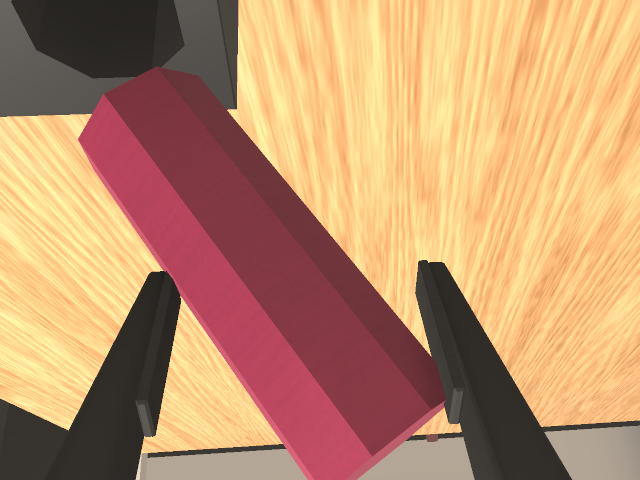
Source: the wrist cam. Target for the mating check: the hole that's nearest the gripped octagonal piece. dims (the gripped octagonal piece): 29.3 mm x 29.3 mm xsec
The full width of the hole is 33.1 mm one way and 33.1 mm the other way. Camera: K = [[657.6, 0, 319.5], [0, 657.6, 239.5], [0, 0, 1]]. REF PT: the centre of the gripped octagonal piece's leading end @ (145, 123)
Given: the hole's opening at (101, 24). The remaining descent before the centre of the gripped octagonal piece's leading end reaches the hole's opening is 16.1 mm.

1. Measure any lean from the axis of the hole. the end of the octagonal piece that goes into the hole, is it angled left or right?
left
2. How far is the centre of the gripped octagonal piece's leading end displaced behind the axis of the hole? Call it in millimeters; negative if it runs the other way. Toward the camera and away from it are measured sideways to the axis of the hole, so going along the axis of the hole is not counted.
11
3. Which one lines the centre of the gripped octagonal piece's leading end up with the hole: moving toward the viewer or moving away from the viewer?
Toward
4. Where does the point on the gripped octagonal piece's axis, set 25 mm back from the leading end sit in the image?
(205, 203)
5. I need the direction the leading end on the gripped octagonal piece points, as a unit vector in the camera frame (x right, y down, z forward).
[-0.60, -0.73, 0.34]
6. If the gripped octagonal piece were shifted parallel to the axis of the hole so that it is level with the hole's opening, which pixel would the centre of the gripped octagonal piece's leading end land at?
(151, 68)
